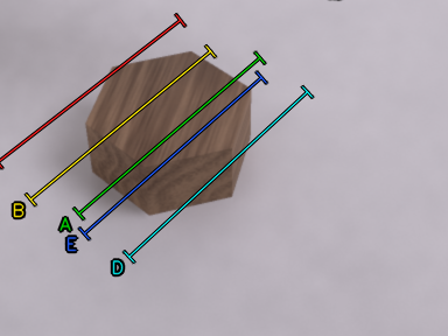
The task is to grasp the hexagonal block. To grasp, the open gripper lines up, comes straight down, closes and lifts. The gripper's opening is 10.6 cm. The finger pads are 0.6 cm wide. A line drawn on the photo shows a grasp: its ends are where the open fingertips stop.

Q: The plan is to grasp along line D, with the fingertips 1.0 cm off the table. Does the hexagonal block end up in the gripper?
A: No.
